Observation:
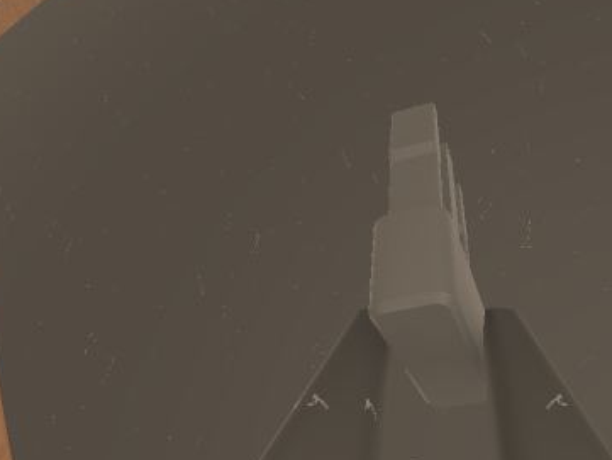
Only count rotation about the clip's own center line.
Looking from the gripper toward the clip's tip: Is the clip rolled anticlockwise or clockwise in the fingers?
anticlockwise
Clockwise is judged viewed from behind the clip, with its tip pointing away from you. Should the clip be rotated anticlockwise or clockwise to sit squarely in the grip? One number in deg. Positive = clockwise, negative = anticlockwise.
15
